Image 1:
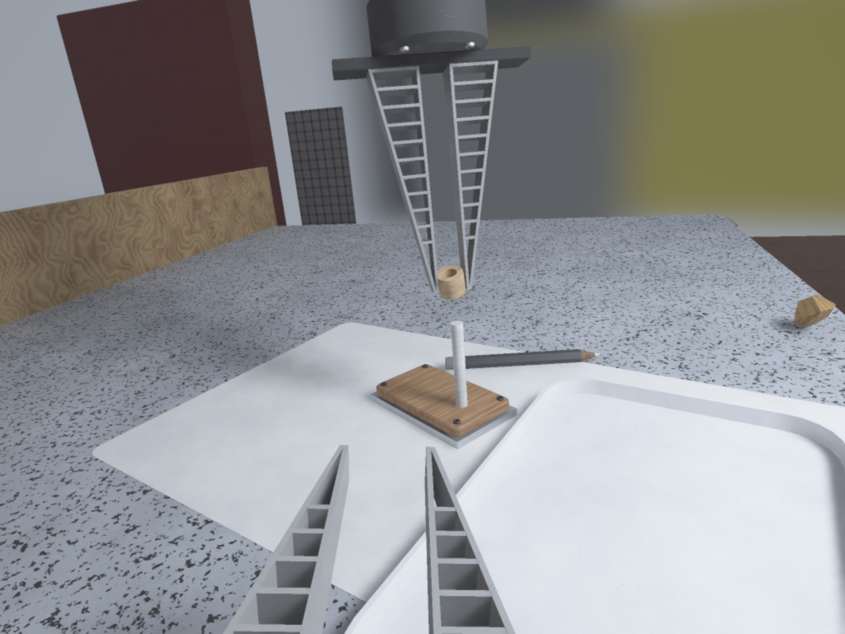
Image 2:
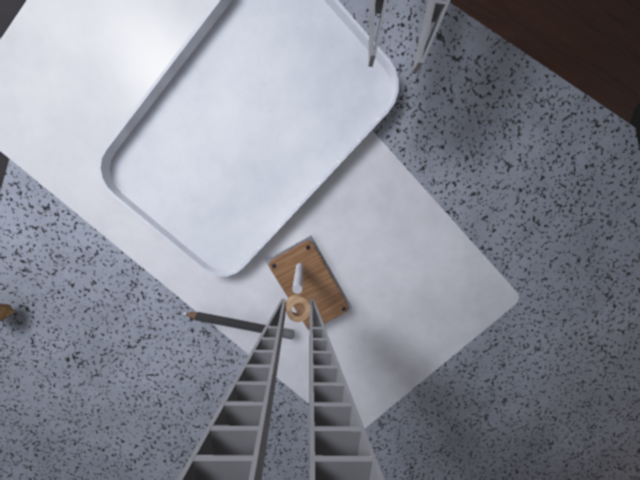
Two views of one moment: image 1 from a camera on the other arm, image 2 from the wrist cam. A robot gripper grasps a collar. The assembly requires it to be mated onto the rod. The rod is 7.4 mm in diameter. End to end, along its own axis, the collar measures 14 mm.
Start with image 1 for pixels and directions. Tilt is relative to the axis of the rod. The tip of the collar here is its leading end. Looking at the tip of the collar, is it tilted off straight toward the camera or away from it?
Away
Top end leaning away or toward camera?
toward
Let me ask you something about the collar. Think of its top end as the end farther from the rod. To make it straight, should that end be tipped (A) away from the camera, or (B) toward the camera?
A
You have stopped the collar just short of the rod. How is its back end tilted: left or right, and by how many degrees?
Left, 6°
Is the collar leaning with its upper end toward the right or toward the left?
Its upper end is leaning toward the left.
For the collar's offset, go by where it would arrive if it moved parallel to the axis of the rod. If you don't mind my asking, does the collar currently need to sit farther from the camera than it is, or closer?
closer
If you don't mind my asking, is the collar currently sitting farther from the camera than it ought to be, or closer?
farther
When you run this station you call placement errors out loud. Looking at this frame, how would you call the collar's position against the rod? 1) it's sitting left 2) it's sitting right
1
